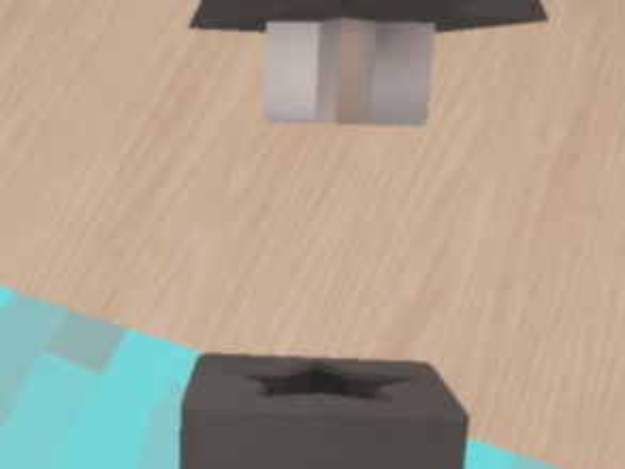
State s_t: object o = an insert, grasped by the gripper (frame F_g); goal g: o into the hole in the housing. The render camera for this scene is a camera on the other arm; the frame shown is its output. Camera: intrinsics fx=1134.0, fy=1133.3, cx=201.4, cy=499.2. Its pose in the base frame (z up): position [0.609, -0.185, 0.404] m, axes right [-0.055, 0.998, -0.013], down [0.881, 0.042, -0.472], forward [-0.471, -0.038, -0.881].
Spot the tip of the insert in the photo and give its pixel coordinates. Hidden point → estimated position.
(347, 124)
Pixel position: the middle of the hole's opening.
(319, 380)
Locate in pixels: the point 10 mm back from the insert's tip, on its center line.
(353, 30)
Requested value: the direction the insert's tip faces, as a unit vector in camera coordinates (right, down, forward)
[-0.02, 0.95, 0.32]
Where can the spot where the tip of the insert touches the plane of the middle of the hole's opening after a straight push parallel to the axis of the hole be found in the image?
(331, 378)
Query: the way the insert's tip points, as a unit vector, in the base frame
[0.69, 0.01, -0.73]
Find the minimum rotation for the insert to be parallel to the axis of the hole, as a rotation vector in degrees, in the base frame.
[0, -1, 0]
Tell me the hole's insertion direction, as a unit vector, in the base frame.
[0.70, 0.00, -0.71]
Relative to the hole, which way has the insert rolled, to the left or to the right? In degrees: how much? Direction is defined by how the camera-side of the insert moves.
right, 25 deg
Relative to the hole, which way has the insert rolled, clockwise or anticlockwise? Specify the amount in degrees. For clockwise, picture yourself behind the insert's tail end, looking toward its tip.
anticlockwise, 25 deg
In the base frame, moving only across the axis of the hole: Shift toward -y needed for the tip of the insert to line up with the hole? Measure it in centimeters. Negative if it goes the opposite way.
0.15
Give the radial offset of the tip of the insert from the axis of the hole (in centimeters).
0.21 cm
